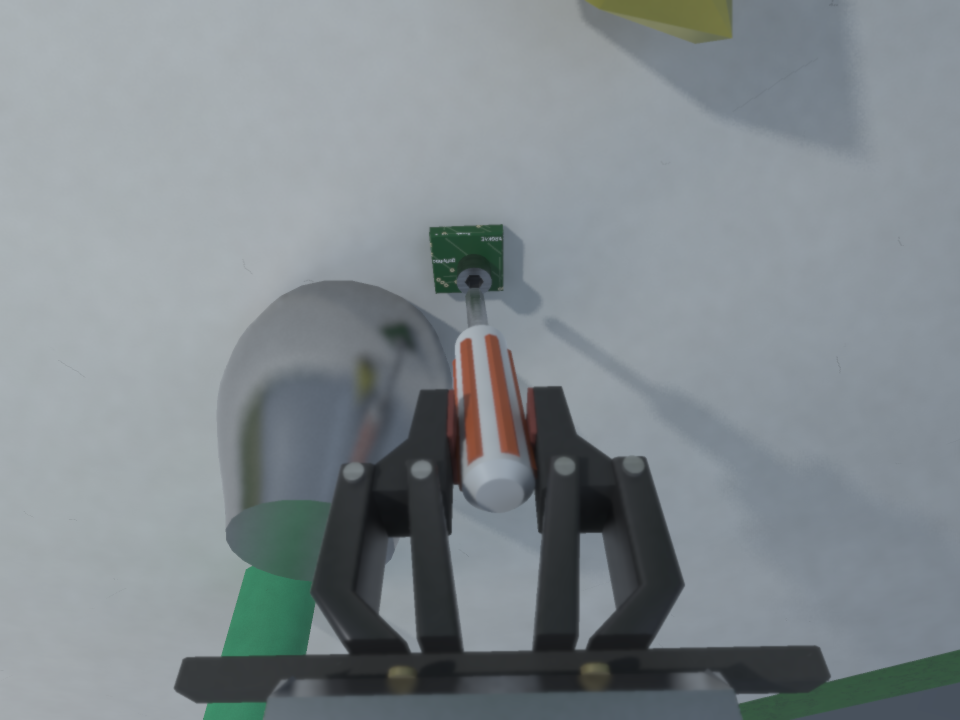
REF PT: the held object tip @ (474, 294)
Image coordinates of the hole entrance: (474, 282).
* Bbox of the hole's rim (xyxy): [465, 275, 483, 289]
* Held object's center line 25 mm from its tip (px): (478, 326)
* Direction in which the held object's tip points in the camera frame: [-0.06, -0.53, 0.84]
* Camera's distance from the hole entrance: 22.5 cm
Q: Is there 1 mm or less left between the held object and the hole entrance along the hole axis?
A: No
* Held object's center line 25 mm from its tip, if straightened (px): (475, 338)
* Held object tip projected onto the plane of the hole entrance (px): (474, 282)
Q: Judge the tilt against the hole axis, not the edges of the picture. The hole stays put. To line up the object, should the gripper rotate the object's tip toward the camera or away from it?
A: Rotate the tip 11.5° toward the camera.
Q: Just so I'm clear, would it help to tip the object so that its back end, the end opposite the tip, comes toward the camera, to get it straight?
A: No
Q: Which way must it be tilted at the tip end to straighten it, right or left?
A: right
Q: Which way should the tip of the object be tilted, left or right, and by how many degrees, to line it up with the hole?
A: Right, 2.6 degrees
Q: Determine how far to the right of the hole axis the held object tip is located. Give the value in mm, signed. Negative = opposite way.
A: -0.1
